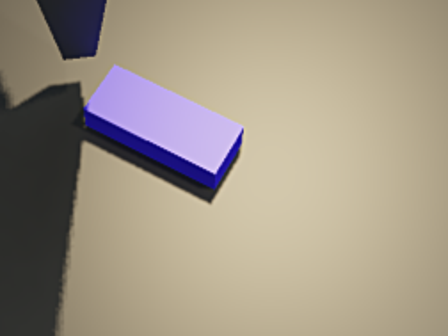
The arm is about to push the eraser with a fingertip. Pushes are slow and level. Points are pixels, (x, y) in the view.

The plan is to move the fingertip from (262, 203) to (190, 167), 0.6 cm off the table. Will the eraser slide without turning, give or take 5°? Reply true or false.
false
